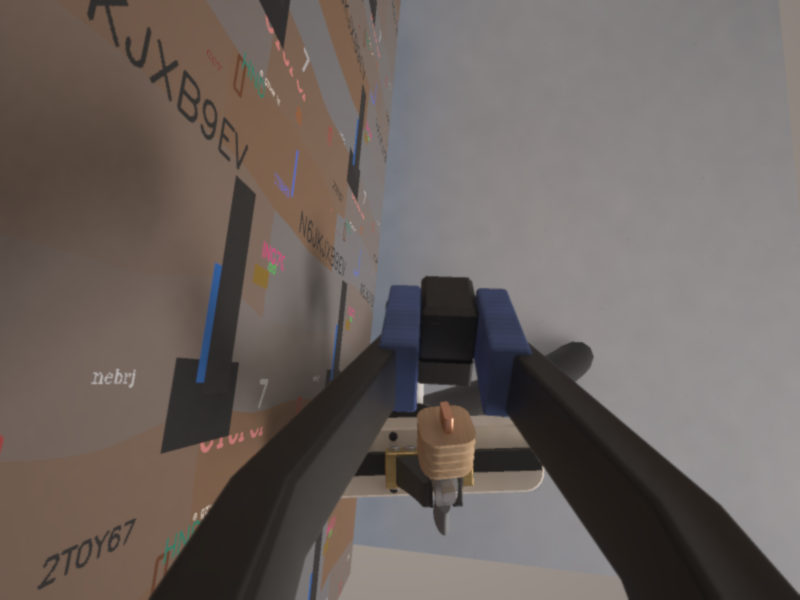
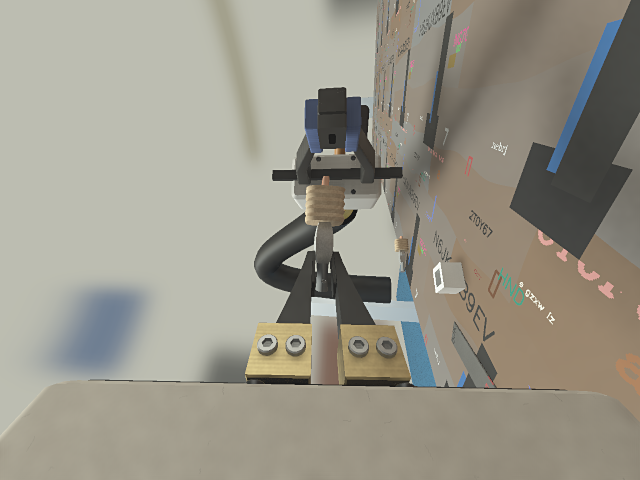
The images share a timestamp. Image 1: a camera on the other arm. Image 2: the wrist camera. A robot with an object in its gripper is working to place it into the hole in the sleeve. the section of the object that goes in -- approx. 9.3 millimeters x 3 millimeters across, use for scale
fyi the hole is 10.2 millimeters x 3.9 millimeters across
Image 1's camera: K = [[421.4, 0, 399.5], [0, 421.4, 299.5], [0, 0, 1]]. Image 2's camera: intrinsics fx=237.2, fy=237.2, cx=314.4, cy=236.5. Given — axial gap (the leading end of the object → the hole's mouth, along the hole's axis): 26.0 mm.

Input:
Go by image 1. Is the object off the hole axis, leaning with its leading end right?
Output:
no
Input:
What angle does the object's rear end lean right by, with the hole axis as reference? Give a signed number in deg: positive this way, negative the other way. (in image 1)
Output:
2
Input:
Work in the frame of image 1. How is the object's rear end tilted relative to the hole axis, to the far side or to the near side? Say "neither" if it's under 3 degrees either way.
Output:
neither
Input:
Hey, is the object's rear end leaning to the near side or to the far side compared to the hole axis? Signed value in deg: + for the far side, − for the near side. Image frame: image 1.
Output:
-2
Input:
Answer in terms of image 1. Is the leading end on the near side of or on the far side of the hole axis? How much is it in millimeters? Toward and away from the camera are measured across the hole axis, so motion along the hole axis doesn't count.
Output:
far side, 7.5 mm
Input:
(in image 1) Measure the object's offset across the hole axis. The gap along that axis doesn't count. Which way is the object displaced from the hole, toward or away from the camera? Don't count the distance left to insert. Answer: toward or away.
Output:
away
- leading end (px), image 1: (446, 410)
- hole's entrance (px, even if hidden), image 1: (443, 361)
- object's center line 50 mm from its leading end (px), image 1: (441, 508)
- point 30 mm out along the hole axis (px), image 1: (437, 434)
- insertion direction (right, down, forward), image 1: [0.01, -0.88, -0.48]
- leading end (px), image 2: (325, 178)
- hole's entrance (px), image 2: (332, 139)
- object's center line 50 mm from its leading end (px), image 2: (322, 278)
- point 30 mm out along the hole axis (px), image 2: (331, 191)
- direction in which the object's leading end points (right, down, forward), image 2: [0.04, -0.99, 0.10]
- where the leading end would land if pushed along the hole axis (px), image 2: (326, 131)
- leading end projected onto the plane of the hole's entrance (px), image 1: (451, 348)
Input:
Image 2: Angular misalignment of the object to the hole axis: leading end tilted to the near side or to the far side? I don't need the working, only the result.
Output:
near side
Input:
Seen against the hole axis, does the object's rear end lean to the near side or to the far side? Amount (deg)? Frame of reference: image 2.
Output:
far side, 2 degrees
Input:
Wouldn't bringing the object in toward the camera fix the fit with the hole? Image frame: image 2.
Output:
No
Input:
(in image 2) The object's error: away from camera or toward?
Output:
Toward the camera.
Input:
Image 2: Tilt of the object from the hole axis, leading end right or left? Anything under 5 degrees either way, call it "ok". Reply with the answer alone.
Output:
ok
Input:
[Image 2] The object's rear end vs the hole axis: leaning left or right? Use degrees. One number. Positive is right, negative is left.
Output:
-1
